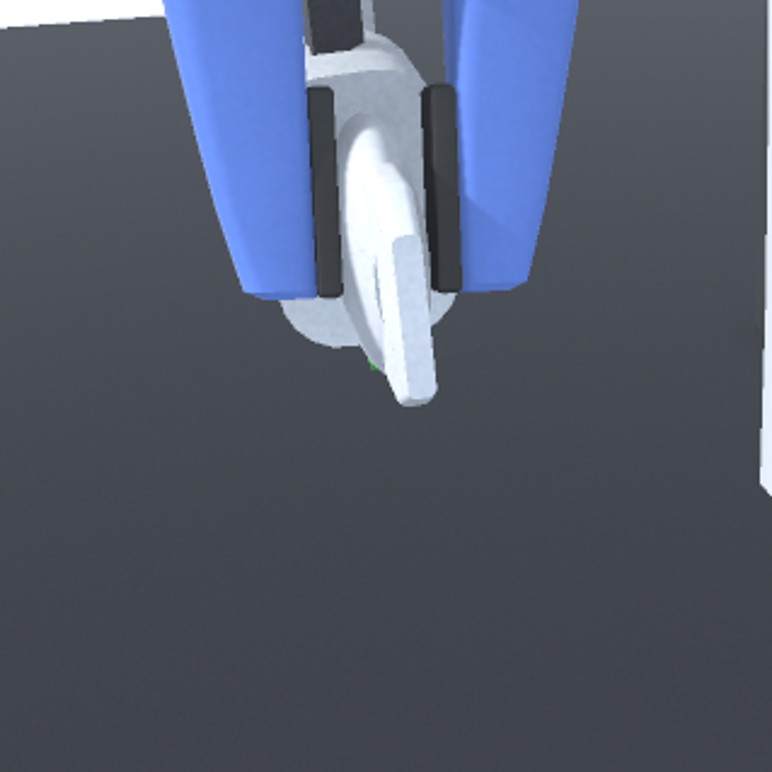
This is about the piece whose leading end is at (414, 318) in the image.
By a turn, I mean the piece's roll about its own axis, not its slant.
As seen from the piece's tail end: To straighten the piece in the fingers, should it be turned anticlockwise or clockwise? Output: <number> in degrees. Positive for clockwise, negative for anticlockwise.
-7.0
